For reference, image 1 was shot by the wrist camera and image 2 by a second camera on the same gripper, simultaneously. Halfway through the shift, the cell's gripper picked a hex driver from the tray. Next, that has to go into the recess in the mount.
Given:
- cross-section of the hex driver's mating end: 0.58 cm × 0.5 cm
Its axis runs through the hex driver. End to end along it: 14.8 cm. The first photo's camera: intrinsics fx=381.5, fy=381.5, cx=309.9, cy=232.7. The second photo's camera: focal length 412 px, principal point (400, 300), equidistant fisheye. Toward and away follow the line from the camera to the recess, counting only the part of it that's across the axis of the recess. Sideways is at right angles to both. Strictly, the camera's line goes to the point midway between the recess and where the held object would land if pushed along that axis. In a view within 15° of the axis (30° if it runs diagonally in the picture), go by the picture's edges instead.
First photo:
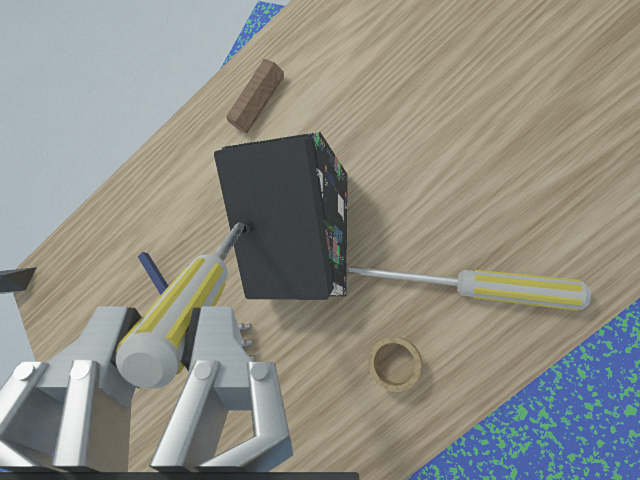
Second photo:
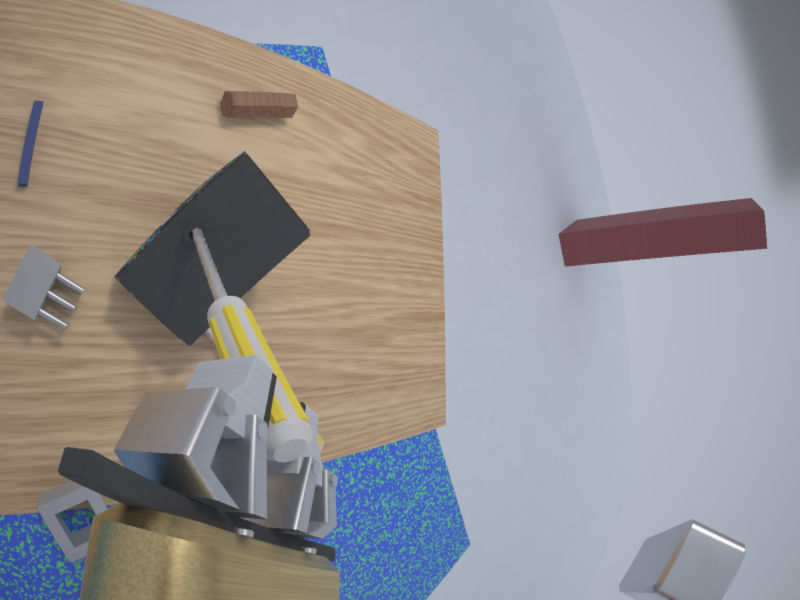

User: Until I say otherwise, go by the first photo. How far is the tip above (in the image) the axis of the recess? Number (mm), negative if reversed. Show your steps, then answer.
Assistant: Tip at (240, 226), recess at (242, 229)
Gap along the axis ≈ 2.1 mm
Pushed straight in, it lands at (241, 225)
Its miss has a component of 3.8 px up in the image
Scale that way ≈ 1.56 px/mm
Offset = 3.8 / 1.56 = 2.4 mm
Answer: +2.4
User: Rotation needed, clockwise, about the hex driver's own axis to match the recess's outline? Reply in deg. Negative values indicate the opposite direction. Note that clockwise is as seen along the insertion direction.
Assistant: -9
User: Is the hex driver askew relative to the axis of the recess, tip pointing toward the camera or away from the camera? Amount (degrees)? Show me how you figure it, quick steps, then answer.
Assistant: Tip at (240, 226)
50 mm back along its center line: (222, 251)
If it were straight, that would be at (194, 254)
The difference has a component of 21.7 px toward the camera
At about 1.55 px/mm, that's 21.7 / 1.55 = 14.0 mm
Its back end leans asin(14.0 / 50) = 16° that way, so its tip points away from the camera
Answer: Away, 16°
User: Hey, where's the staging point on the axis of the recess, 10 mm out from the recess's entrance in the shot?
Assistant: (235, 234)
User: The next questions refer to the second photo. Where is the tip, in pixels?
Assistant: (196, 232)
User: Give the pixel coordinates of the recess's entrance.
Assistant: (193, 234)
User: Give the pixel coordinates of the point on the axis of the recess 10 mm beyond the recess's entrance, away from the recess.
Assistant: (192, 238)
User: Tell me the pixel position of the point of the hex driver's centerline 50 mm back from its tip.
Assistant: (213, 278)
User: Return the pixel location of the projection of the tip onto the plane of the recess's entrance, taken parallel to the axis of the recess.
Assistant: (196, 231)
